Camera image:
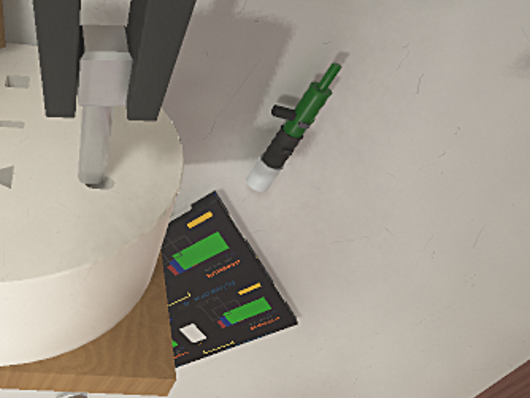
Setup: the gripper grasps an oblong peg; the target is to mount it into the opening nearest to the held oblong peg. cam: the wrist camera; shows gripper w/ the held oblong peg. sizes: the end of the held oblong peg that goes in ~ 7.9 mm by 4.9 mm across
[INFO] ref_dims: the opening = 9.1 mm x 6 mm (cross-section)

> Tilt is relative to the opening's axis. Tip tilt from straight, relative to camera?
8° away from the camera.
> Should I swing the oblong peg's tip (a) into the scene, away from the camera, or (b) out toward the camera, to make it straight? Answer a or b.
b
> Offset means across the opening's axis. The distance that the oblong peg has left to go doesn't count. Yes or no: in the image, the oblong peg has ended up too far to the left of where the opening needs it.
Yes
